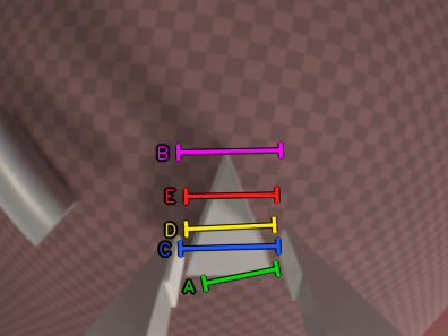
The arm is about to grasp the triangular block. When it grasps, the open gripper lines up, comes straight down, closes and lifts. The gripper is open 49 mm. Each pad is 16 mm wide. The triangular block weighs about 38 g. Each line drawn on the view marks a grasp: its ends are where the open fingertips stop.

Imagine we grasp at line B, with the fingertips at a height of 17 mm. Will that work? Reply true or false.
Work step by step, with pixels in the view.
Open fingertips: [178, 152] and [280, 150]
Way in: clear.
The fingers overlap it by 8 mm from their tips.
Width at the pads: 3 mm
Once gripped, the pads press on it about 20° from head-on.
Weight: about 38 g
Center of mass: [227, 231], 43 mm horizontally from the middle of where it's gripped
The pads can hold that.
Answer: true
